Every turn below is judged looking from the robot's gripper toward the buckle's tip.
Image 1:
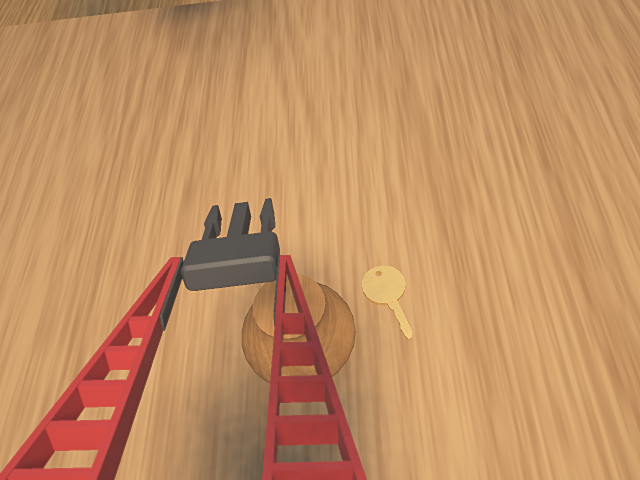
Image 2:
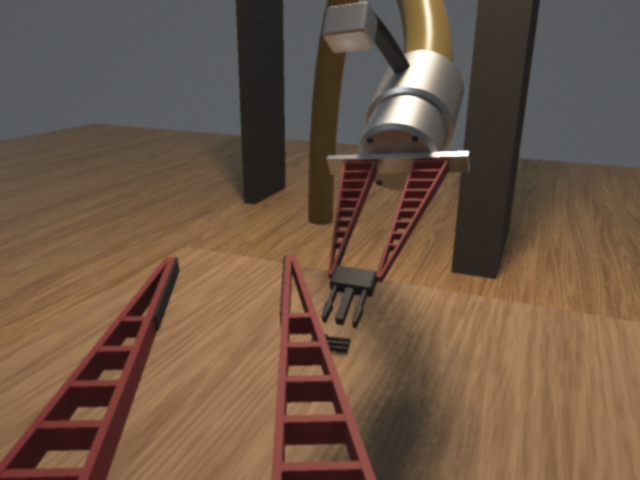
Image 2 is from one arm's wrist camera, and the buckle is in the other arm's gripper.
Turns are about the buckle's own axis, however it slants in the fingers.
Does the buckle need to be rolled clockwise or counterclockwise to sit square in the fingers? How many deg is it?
clockwise, 7°
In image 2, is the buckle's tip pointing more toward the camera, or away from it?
toward
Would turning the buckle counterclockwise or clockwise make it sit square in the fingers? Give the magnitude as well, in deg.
clockwise, 7°
